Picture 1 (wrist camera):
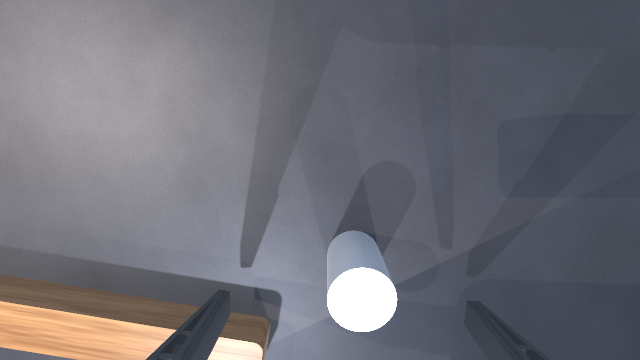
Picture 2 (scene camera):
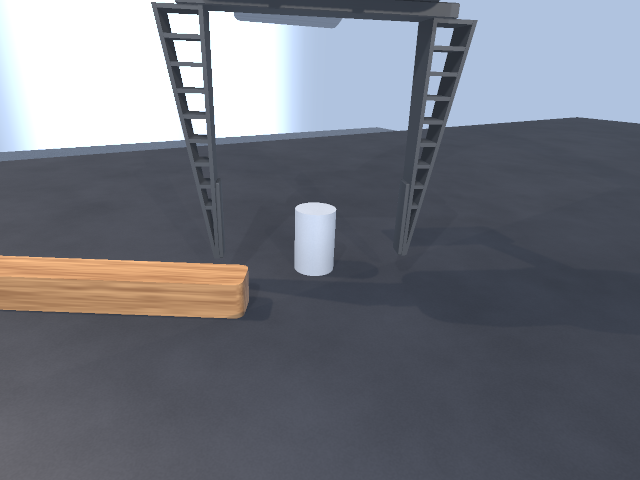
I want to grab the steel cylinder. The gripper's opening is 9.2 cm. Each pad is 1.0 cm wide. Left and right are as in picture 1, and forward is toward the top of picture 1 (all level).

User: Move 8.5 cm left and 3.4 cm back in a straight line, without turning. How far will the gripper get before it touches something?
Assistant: About 1.8 cm
